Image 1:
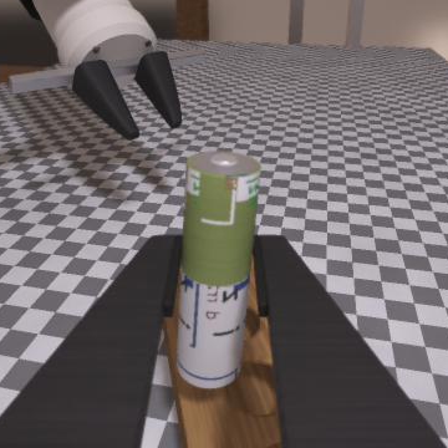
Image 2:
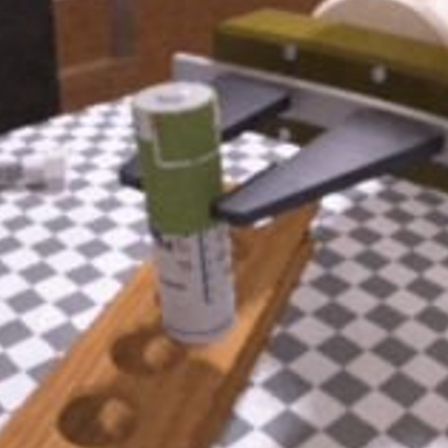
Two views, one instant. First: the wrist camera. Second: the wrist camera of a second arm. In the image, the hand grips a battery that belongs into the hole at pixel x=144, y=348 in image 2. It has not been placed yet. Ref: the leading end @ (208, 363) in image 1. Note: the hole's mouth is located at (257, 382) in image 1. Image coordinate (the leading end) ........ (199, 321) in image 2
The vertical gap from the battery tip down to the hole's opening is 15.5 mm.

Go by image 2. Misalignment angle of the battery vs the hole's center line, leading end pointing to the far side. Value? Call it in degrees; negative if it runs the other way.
0.4
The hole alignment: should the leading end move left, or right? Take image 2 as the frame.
left
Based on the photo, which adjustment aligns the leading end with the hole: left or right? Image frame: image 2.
left
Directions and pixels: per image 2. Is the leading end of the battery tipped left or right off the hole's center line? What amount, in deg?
right, 5.7°
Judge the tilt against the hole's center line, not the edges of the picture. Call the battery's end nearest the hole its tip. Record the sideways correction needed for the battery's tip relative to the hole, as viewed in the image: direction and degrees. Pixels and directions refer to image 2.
Left, 5.7°
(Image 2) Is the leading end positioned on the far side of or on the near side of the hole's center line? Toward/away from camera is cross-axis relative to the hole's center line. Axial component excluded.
near side
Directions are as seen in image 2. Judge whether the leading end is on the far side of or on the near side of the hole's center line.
near side
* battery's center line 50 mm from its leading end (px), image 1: (219, 226)
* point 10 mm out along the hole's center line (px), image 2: (143, 324)
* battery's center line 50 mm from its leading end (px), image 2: (181, 169)
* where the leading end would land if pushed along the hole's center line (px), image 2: (198, 360)
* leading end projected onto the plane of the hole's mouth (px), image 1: (209, 397)
